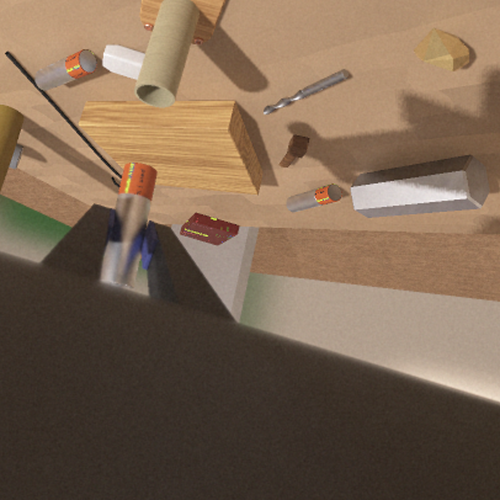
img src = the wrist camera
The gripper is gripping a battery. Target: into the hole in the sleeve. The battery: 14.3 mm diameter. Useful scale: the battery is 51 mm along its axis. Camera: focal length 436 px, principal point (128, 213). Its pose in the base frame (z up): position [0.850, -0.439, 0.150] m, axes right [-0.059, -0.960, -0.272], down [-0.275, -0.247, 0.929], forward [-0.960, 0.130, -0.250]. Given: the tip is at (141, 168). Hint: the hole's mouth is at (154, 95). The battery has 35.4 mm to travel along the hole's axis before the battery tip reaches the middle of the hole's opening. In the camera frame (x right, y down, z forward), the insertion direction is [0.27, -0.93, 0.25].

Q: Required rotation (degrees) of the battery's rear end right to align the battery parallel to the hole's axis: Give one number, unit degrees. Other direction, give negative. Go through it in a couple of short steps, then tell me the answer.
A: Tip at (141, 168)
30 mm back along its center line: (126, 236)
If it were straight, that would be at (121, 235)
The difference has a component of 5.2 px right
At about 2.45 px/mm, that's 5.2 / 2.45 = 2.1 mm
Its rear end leans asin(2.1 / 30) = 4° that way, so its tip points left
Final answer: -4
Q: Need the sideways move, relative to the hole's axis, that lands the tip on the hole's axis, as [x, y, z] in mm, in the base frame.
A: [-0.7, 3.6, 0.0]
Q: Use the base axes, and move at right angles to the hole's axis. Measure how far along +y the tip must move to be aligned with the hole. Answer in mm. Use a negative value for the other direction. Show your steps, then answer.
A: Move right ≈ -3.5 mm, along [-0.14, -0.99, 0.00]
Move to the far side ≈ 1.2 mm, along [-0.99, 0.14, 0.00]
y: -3.5 × -0.99 + 1.2 × 0.14 = 3.6 mm
Final answer: +3.6
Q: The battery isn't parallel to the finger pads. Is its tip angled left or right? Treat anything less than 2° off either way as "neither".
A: Left
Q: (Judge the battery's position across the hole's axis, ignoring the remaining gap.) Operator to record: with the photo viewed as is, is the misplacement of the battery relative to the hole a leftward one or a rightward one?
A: Rightward
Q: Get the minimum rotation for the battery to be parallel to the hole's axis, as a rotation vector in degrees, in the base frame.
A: [-4, 1, 0]
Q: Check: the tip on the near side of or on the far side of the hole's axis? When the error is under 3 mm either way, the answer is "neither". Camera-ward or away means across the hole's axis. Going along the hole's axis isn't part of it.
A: neither
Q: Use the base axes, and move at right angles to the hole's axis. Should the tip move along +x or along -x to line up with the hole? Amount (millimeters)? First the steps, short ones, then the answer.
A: Move right ≈ -3.5 mm, along [-0.14, -0.99, 0.00]
Move to the far side ≈ 1.2 mm, along [-0.99, 0.14, 0.00]
x: -3.5 × -0.14 + 1.2 × -0.99 = -0.7 mm
Final answer: -x, 0.7 mm
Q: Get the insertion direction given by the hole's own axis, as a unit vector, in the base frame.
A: [0.00, 0.00, -1.00]
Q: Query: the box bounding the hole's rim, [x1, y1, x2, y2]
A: [136, 85, 172, 106]
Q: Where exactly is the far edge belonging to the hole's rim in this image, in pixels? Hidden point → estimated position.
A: (151, 104)
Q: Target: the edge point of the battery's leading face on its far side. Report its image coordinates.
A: (139, 173)
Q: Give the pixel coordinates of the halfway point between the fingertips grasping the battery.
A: (128, 227)
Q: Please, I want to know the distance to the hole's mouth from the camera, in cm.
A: 20.3 cm
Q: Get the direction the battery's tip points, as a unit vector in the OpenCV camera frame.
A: [0.20, -0.95, 0.24]
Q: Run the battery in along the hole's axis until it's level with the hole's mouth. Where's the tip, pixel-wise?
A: (162, 96)
